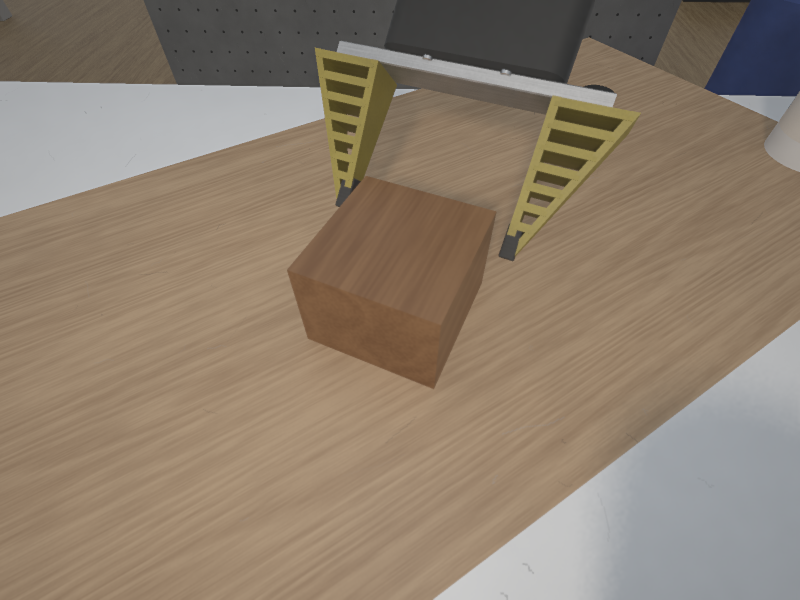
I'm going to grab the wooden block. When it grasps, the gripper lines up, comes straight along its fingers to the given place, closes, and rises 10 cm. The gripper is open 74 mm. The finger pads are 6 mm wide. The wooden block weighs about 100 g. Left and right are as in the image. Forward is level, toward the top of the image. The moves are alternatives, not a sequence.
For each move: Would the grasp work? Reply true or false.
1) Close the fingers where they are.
true
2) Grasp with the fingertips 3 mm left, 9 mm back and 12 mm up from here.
true
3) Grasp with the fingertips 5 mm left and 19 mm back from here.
true
